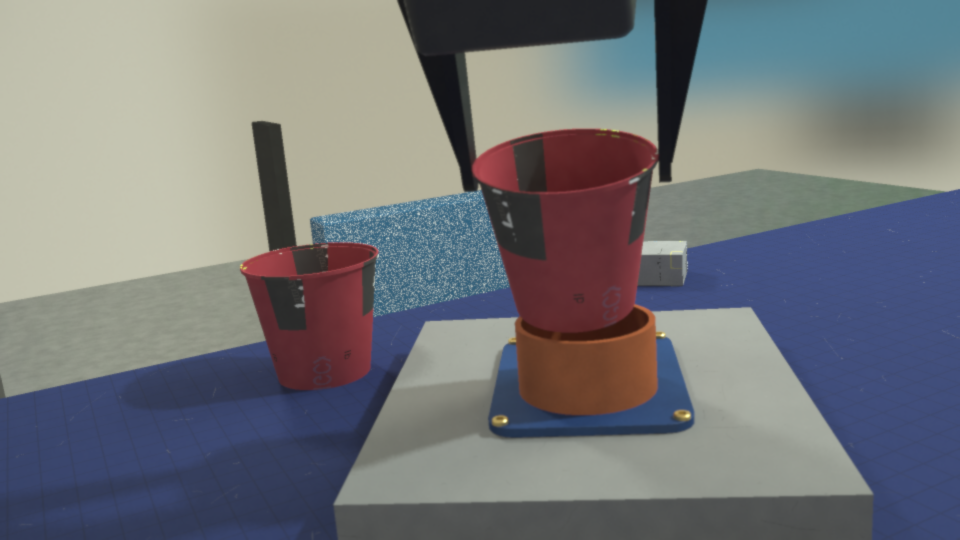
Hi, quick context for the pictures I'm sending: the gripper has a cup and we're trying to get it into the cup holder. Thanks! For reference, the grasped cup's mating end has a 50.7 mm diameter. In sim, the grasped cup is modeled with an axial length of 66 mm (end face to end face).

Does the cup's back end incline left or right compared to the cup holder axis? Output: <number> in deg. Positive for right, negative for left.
-1.2
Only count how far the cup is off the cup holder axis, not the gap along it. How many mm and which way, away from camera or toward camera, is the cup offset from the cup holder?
6.0 mm away from the camera.
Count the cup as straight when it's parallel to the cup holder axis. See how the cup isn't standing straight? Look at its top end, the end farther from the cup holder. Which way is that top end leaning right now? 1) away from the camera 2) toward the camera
2
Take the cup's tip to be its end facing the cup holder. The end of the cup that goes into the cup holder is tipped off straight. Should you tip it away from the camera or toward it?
toward
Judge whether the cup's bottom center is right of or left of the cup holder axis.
Left
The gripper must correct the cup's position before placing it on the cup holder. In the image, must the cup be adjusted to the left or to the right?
To the right
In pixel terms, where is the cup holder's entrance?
(584, 320)
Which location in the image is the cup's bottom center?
(575, 302)
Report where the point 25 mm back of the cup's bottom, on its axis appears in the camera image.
(571, 249)
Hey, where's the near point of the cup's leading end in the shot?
(576, 332)
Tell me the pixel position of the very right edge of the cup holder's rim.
(648, 317)
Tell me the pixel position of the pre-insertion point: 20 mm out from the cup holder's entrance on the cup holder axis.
(582, 274)
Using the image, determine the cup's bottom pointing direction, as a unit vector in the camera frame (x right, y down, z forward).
[0.12, 0.89, 0.44]
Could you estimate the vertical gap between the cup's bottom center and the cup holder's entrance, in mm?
6.3
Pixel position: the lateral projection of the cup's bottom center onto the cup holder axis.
(583, 305)
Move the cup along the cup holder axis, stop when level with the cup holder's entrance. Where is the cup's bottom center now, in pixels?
(576, 316)
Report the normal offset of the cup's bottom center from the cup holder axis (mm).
6.9
